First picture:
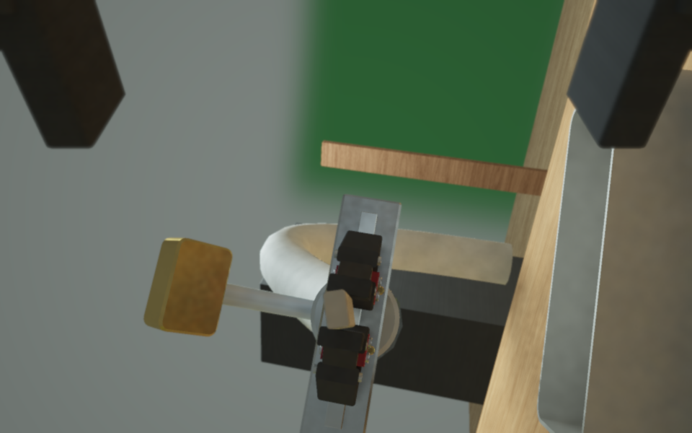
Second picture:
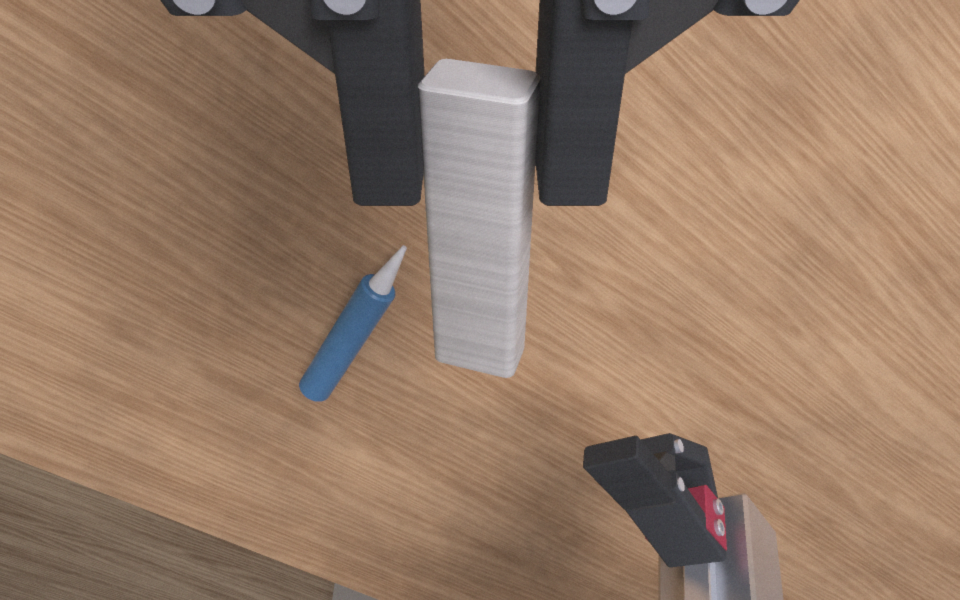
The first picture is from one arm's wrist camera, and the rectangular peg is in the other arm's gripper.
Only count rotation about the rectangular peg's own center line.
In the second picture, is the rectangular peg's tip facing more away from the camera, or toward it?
away

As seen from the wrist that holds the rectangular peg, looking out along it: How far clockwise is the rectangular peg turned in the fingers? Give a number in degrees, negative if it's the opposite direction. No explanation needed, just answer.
18
